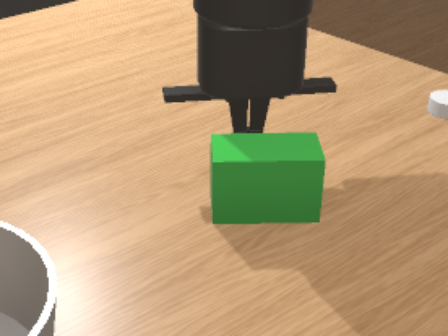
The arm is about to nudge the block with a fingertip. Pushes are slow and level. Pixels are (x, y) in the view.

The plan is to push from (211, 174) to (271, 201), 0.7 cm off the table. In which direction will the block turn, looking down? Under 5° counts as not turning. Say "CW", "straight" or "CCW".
CCW
